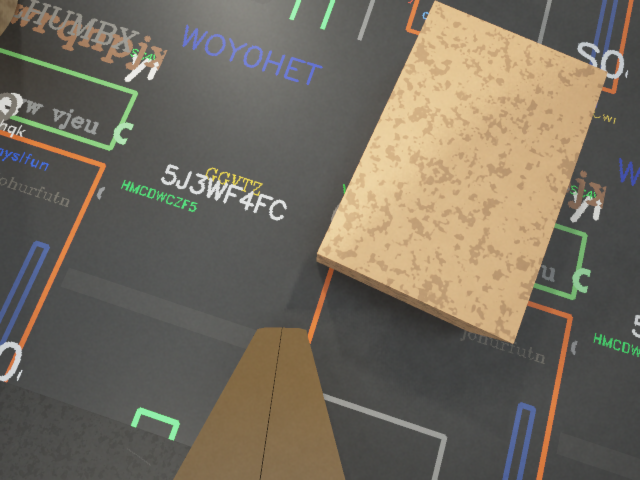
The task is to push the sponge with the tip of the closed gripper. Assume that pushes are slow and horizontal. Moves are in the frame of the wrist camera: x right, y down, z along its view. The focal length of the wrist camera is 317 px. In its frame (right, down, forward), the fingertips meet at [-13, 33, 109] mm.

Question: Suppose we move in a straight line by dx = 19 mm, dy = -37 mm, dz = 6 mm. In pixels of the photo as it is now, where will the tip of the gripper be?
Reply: [338, 227]

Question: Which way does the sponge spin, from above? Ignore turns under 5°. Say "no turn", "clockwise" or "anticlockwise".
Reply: clockwise
